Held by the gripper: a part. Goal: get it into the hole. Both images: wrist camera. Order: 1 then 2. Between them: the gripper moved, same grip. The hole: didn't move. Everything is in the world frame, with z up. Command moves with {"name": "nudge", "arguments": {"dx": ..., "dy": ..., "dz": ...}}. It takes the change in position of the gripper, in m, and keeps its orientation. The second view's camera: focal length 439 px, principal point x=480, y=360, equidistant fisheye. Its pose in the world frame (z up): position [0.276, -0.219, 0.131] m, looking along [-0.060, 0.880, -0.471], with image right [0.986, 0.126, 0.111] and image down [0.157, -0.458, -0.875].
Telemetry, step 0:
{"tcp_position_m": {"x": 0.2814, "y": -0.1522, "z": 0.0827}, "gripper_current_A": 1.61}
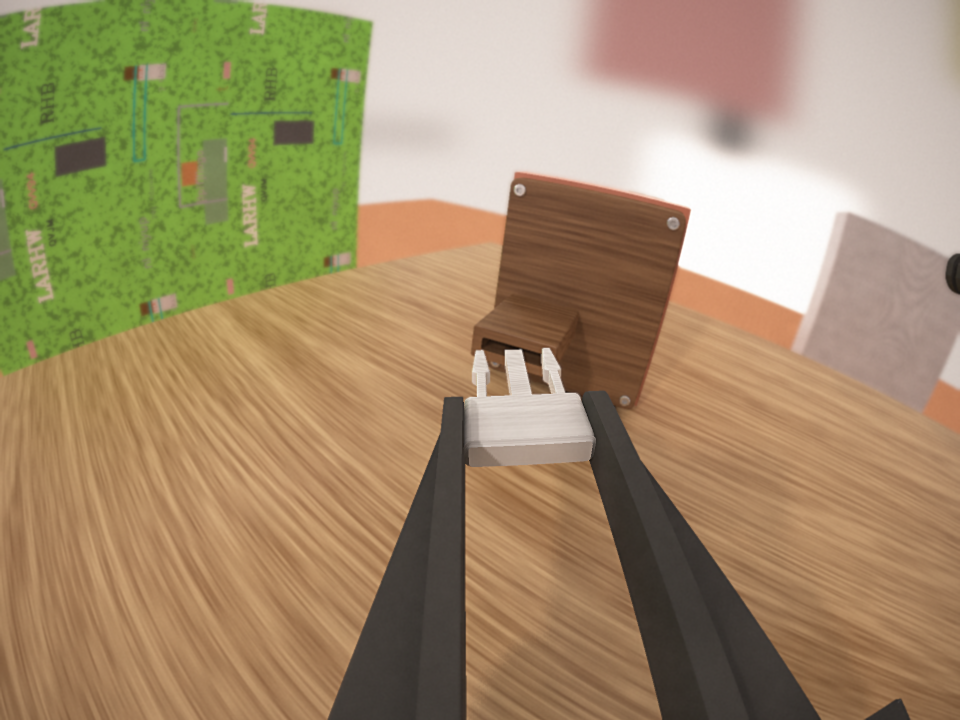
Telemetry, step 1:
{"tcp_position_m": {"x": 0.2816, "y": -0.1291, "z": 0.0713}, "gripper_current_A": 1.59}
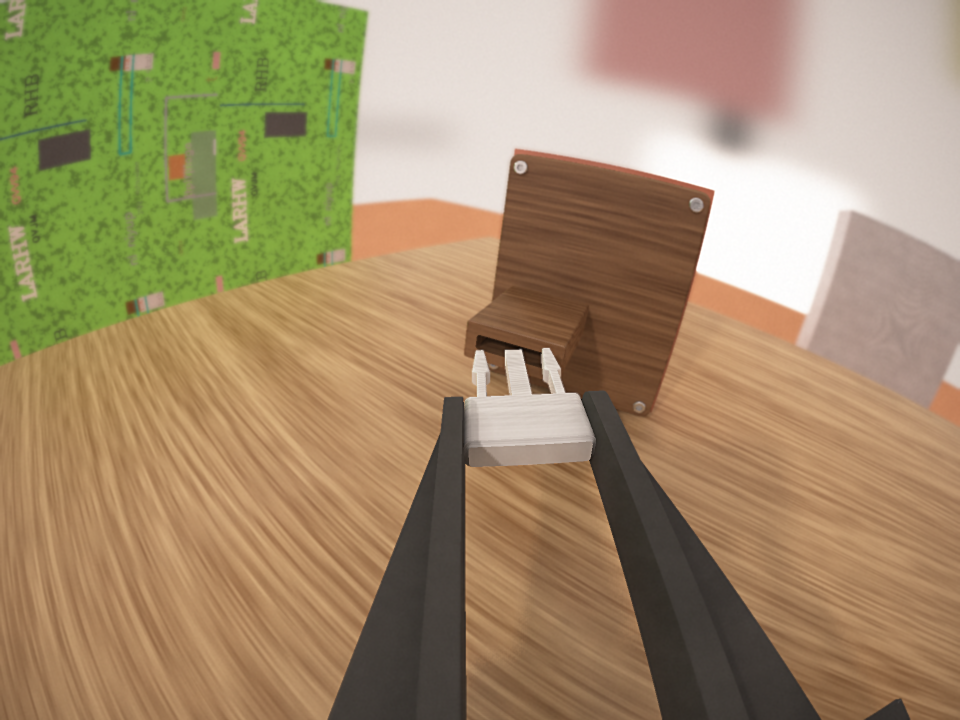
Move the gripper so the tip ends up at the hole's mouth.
{"name": "nudge", "arguments": {"dx": -0.0004, "dy": 0.0122, "dz": -0.0047}}
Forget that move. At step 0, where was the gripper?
{"x": 0.2814, "y": -0.1522, "z": 0.0827}
